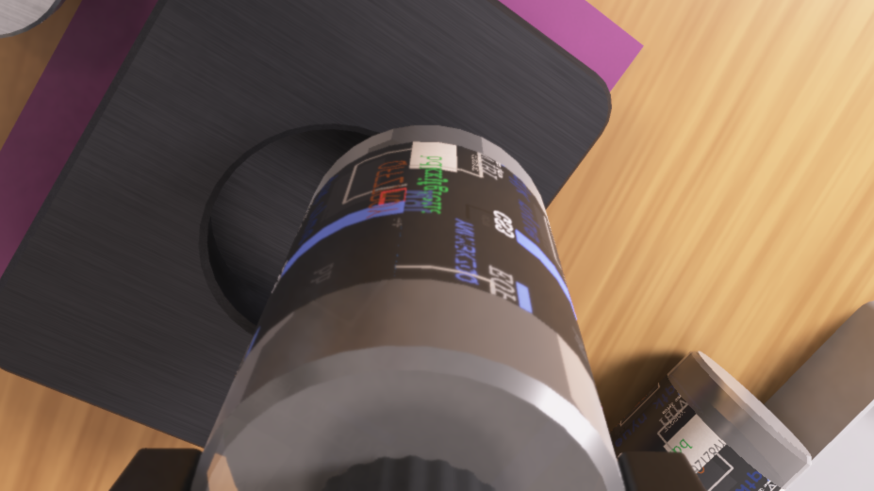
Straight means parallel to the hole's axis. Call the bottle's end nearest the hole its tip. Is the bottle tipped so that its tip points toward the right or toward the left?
Its tip points toward the right.
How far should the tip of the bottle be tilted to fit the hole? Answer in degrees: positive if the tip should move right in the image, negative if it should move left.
-11.9°
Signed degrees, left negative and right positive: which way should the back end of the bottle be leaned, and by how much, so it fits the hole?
+11.9°
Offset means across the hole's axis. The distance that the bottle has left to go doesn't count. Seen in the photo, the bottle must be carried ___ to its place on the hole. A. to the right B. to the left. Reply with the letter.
B
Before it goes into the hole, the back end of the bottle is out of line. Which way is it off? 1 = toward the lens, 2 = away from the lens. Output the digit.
1
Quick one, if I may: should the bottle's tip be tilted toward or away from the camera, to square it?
Toward
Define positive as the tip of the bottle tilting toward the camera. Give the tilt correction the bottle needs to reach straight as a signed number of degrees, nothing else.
3.4
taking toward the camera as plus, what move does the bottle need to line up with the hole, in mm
-5.0 mm
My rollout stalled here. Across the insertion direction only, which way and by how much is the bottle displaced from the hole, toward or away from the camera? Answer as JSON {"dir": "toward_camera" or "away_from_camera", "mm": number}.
{"dir": "toward_camera", "mm": 5.0}
